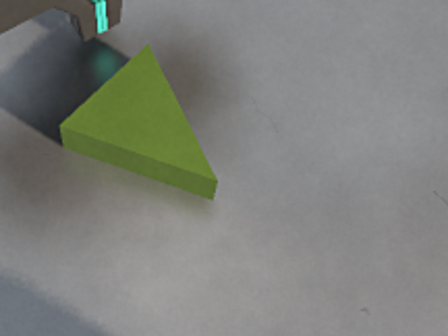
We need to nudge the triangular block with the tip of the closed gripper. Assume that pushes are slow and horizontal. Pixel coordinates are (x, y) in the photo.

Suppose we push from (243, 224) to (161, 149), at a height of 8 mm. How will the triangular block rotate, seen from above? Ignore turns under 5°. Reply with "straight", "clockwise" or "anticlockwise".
straight
